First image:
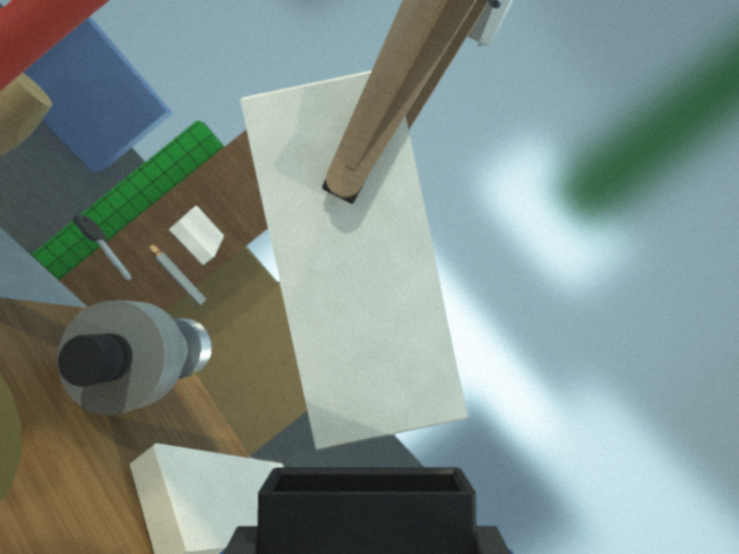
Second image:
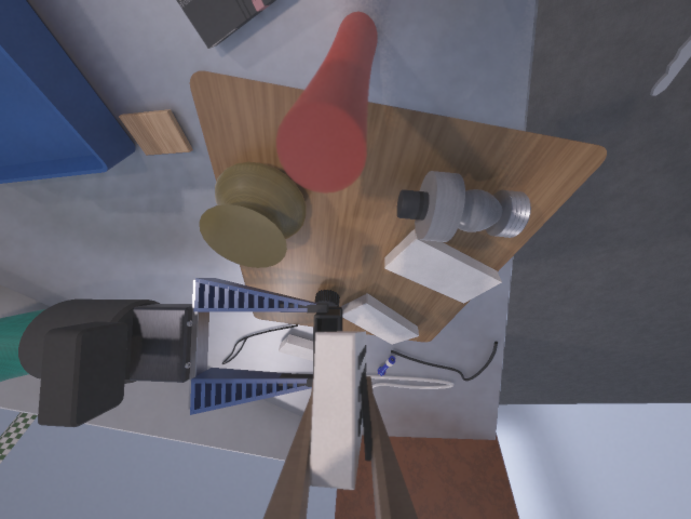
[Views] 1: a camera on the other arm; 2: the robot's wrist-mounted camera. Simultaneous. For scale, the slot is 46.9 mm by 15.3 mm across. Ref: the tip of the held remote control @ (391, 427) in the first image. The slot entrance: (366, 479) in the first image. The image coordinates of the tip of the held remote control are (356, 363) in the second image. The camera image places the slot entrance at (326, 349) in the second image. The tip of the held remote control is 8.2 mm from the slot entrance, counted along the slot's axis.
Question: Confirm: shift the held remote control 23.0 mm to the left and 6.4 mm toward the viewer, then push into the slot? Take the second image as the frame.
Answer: Not yet. Tilt the held remote control's back end 7° to the right and 12° away from the viewer, pivoting on its tip. Then make that move, and guide it straight in.
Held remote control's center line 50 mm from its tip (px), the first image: (357, 269)
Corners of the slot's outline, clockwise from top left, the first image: (282, 470), (451, 470), (462, 490), (270, 490)
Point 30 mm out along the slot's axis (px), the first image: (366, 363)
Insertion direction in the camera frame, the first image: [0.00, 1.00, -0.09]
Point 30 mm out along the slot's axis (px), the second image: (323, 363)
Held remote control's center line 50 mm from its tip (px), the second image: (349, 375)
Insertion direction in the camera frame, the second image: [0.00, 0.07, 1.00]
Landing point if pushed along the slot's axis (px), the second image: (356, 359)
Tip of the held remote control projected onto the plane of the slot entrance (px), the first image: (391, 455)
